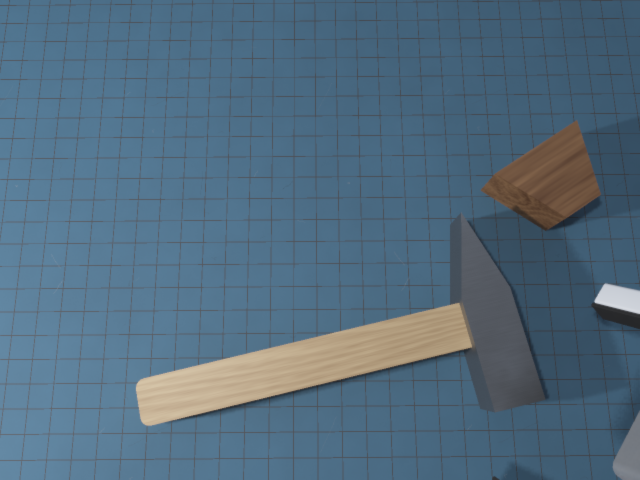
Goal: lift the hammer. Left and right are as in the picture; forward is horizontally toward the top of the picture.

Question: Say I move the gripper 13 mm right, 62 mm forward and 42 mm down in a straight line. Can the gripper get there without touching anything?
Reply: No.
